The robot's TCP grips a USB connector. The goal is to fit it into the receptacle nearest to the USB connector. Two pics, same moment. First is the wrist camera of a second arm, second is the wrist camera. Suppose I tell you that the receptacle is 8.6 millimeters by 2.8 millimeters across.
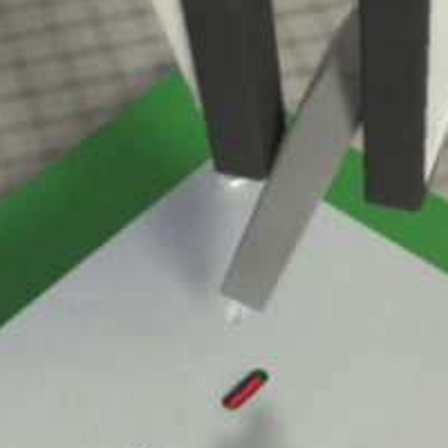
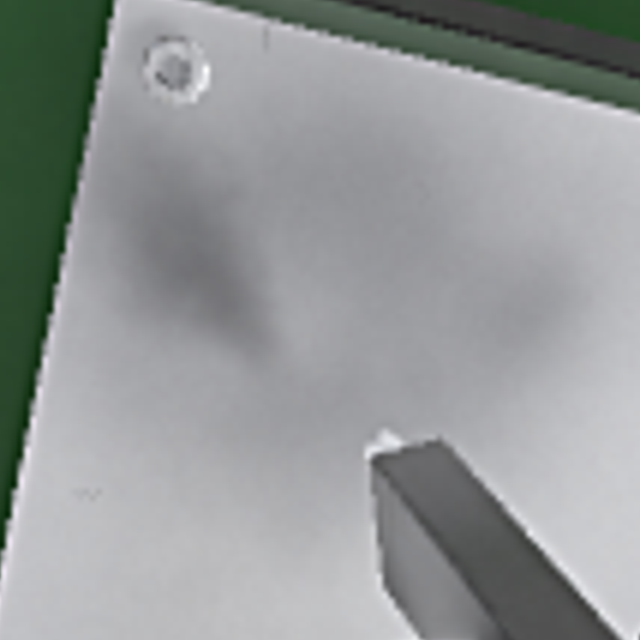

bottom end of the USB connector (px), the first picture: (241, 299)
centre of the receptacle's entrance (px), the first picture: (245, 389)
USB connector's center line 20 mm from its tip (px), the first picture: (282, 212)
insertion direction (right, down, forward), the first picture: [0.02, 0.53, 0.85]
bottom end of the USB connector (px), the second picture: (386, 478)
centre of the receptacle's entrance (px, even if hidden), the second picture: (426, 502)
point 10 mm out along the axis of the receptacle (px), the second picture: (434, 546)
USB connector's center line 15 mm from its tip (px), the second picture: (447, 555)
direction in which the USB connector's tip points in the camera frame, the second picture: [-0.36, -0.40, 0.84]
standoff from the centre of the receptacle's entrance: 10.5 mm
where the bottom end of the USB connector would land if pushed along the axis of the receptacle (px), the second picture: (379, 435)
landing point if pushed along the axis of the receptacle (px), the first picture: (238, 349)
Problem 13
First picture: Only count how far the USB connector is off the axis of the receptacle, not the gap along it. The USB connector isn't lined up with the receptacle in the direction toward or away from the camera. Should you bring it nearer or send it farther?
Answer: Nearer
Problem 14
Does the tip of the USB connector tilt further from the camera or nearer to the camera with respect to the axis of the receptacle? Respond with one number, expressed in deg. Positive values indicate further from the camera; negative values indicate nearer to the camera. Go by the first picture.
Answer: +9
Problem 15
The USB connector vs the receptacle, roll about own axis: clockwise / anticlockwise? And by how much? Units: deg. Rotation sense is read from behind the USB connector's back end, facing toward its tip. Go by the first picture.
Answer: anticlockwise, 21 deg
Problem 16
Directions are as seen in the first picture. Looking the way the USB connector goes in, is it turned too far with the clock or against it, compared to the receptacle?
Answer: Against it
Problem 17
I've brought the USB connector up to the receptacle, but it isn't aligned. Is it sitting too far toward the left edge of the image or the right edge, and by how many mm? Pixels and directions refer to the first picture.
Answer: The left edge, 1.4 mm
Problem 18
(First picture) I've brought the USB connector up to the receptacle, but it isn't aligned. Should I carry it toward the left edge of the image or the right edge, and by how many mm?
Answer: The right edge, 1.4 mm
